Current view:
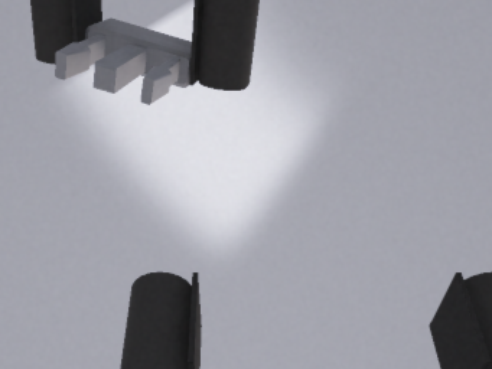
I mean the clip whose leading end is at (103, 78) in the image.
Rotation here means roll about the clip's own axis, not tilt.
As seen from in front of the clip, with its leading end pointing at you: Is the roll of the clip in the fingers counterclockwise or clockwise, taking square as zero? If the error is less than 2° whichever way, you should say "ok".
Clockwise

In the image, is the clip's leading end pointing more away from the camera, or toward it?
Toward
